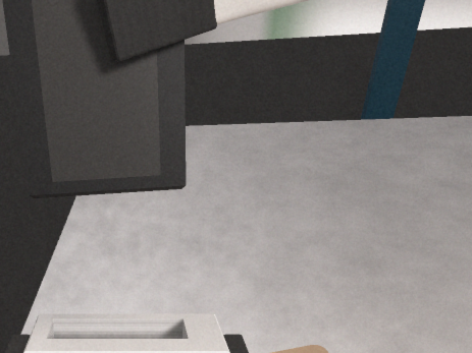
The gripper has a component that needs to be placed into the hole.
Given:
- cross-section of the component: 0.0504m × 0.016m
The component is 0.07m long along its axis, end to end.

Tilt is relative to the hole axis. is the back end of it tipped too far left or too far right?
left

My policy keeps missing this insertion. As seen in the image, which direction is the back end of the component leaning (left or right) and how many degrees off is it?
Left, 3 degrees

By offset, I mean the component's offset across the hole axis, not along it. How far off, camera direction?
1.5 mm too far from the camera.

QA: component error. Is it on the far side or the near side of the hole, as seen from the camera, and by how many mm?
Far side, 1.5 mm

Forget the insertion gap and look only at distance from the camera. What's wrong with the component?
Too far from the camera.

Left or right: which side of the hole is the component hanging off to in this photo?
left

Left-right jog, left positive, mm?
-2.9 mm

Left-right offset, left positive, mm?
2.9 mm

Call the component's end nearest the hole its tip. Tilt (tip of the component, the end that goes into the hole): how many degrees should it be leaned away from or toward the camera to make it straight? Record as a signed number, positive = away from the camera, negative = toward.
2°
